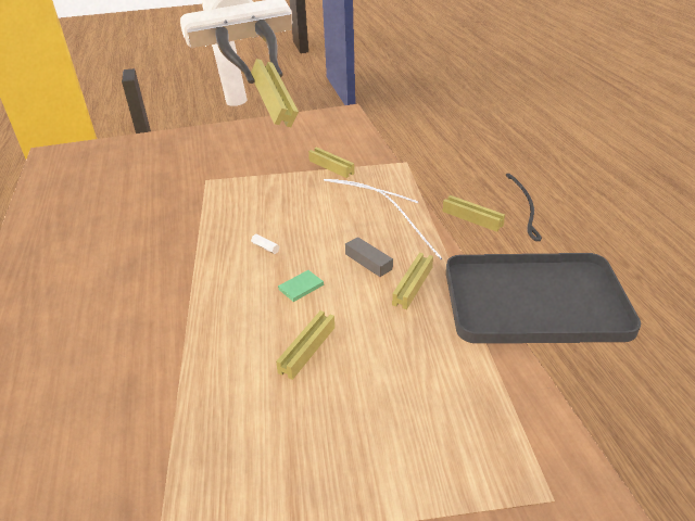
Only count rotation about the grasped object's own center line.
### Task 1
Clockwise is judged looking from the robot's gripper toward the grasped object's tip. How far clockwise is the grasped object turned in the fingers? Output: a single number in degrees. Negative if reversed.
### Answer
-27

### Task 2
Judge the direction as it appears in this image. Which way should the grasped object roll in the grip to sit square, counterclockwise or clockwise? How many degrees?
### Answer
counterclockwise, 27°
